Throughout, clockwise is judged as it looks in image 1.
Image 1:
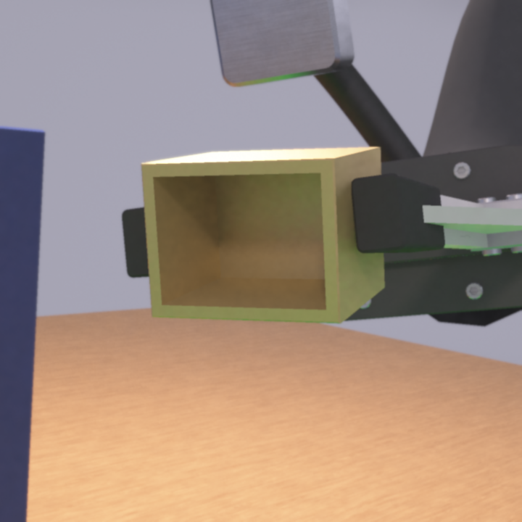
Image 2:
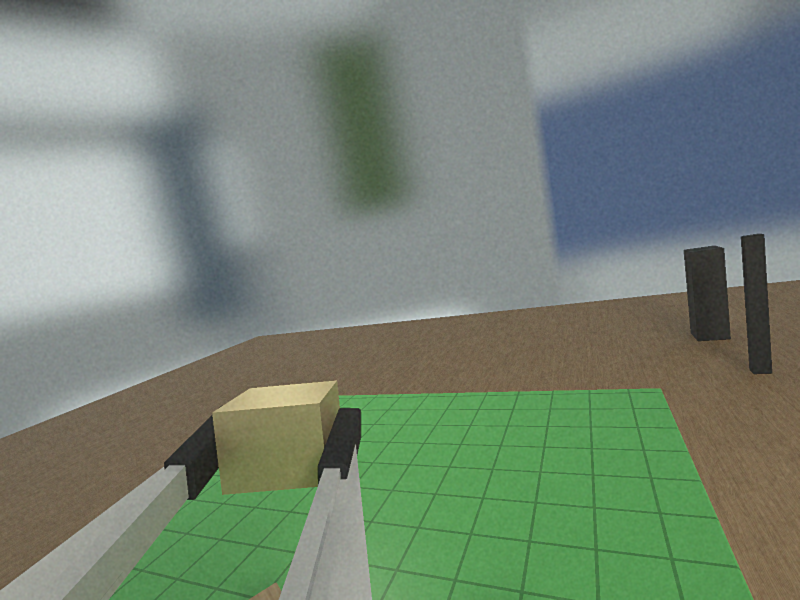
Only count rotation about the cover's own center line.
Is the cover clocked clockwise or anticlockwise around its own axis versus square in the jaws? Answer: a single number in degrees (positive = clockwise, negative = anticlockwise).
6

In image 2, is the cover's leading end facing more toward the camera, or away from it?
away

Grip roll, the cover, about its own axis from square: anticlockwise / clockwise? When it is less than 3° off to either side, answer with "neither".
clockwise
